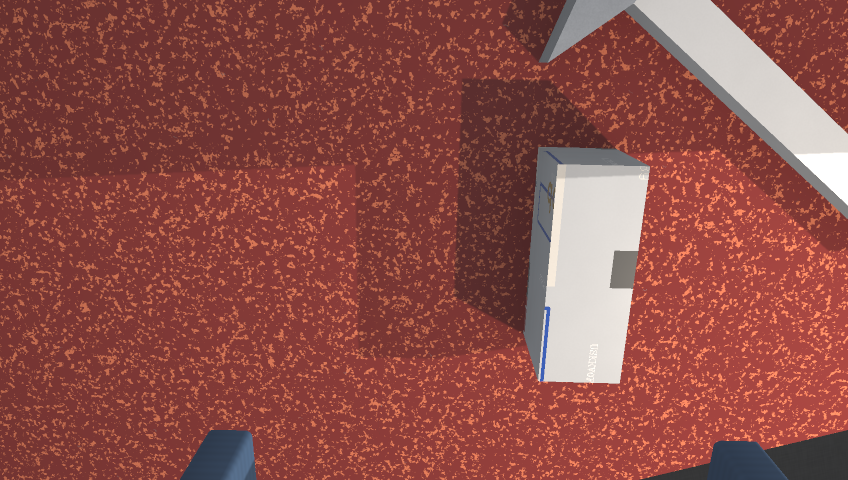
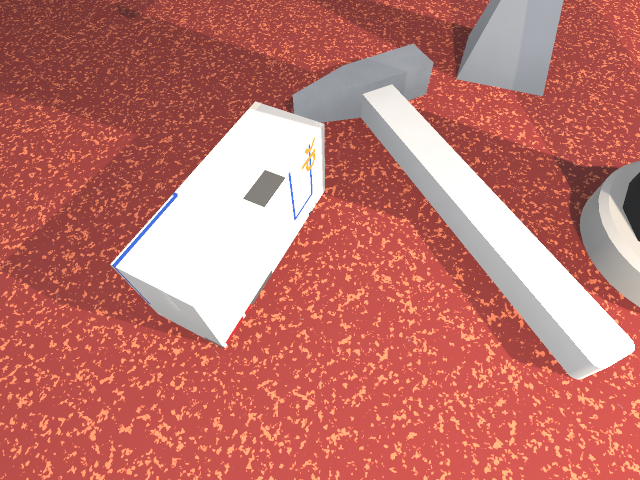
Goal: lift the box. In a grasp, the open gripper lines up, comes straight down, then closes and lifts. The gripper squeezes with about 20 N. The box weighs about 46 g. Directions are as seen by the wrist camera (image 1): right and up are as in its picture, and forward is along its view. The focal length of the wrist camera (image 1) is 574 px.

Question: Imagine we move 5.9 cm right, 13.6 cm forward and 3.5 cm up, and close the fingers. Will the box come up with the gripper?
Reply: Yes

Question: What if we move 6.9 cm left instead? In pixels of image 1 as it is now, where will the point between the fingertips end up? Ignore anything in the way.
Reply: [144, 473]

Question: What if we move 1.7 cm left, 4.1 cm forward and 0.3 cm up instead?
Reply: [403, 402]
